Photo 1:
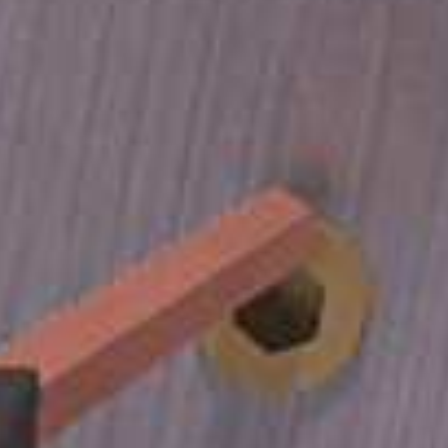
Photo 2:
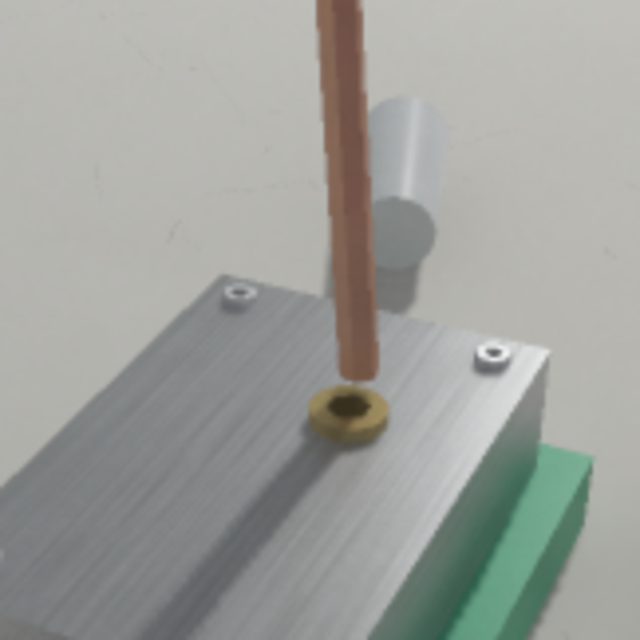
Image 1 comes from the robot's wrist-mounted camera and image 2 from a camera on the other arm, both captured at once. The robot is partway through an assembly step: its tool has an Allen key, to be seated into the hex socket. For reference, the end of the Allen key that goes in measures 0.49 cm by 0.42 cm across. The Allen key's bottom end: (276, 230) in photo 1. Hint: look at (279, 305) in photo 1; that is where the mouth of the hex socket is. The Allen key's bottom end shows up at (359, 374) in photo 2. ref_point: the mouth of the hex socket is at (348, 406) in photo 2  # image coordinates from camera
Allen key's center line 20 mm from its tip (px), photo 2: (351, 222)
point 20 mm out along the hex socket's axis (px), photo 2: (353, 256)

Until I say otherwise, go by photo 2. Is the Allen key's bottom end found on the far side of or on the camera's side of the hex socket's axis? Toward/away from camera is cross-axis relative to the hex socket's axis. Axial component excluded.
far side
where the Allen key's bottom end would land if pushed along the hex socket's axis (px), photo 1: (283, 223)
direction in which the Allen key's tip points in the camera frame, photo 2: [0.12, 0.85, 0.52]
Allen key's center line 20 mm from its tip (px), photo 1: (146, 313)

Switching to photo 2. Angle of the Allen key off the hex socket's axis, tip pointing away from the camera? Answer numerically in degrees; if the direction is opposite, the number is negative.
-1
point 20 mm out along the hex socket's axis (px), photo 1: (184, 398)
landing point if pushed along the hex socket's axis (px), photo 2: (358, 387)

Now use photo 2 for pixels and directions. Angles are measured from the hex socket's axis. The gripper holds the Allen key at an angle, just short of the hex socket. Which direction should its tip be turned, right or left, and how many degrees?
Left, 5 degrees

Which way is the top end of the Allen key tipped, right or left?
It's tipped left.
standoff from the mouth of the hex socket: 1.8 mm

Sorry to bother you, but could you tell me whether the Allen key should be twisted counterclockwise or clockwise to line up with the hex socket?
Clockwise
